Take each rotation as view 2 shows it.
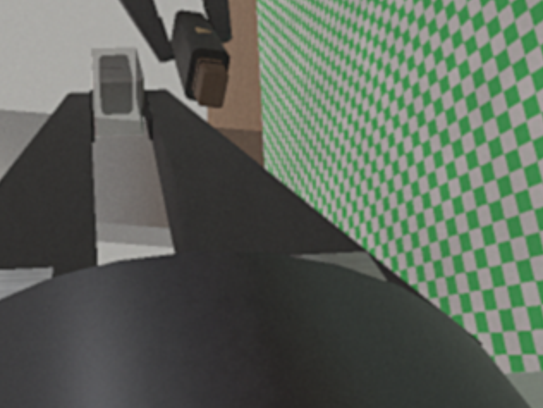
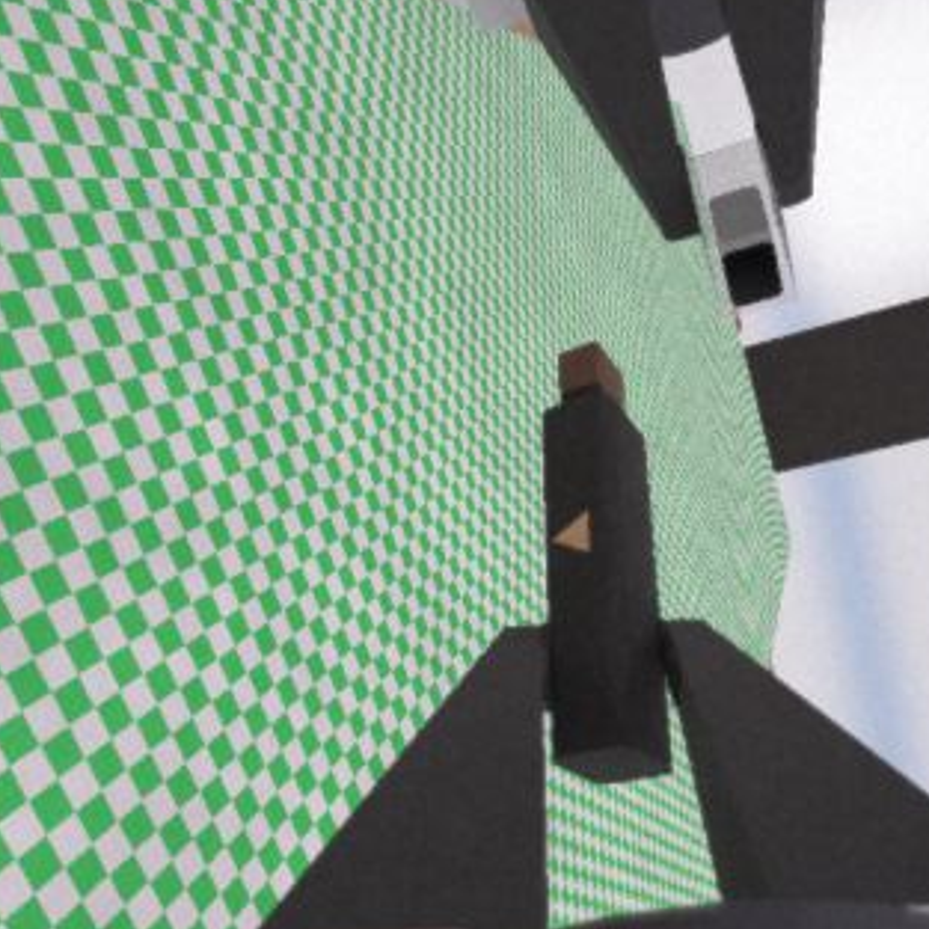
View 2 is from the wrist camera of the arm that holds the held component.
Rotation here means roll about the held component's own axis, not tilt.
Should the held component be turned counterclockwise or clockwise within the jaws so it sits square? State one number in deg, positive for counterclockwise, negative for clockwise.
-27

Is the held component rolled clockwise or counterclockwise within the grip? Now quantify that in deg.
counterclockwise, 27°
